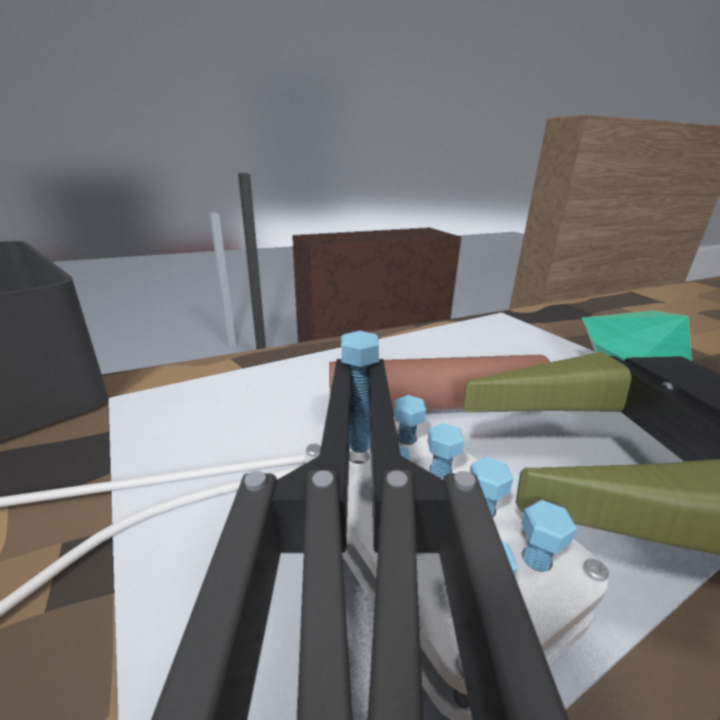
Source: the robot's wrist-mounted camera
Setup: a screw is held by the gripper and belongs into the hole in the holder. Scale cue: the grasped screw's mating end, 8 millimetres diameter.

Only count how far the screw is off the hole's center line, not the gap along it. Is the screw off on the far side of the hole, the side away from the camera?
No

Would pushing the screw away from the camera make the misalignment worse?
No

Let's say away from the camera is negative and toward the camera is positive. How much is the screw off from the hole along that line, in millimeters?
+9.2 mm
